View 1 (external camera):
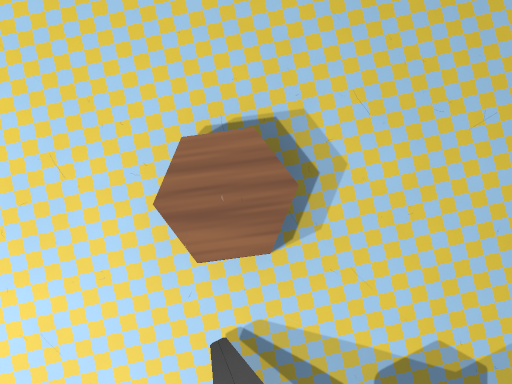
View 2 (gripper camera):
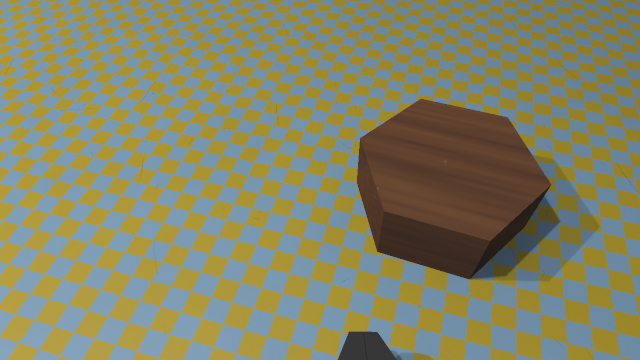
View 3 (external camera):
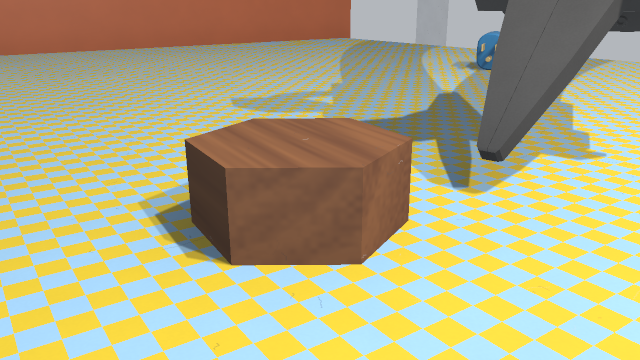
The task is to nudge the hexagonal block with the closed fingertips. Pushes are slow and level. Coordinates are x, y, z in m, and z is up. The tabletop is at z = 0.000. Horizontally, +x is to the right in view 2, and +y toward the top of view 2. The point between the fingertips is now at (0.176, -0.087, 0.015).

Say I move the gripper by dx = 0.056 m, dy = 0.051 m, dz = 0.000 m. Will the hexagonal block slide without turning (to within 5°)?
No.
